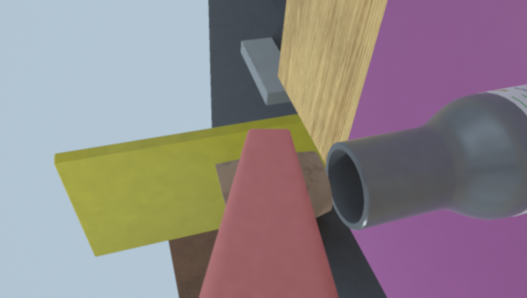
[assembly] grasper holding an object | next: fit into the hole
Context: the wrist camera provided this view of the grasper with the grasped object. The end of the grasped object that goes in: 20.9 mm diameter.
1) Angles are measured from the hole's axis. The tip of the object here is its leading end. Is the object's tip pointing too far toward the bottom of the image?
No
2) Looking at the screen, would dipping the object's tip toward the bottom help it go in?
Yes
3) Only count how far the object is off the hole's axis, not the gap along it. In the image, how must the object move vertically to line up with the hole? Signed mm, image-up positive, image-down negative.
-2.8 mm
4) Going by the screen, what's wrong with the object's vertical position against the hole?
It's high
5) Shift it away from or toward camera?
Away
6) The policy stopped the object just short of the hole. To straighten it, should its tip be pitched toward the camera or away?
Its tip should be pitched away from the camera.
